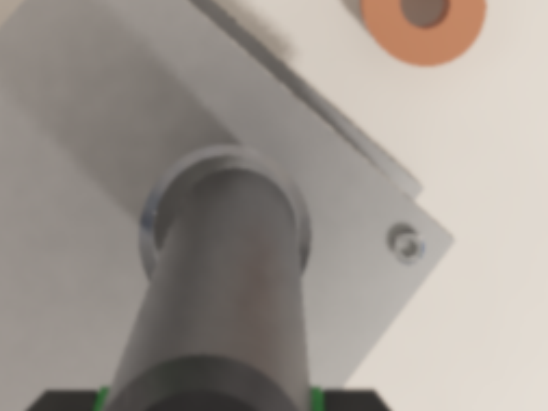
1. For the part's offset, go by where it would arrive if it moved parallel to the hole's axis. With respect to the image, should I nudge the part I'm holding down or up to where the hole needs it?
down

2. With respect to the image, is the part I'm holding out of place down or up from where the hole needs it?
up

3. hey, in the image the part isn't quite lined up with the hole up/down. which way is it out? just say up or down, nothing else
up

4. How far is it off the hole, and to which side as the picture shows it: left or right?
1.6 mm to the right

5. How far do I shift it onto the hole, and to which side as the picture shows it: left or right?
1.6 mm to the left

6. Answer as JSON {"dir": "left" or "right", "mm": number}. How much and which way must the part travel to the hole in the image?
{"dir": "left", "mm": 1.6}
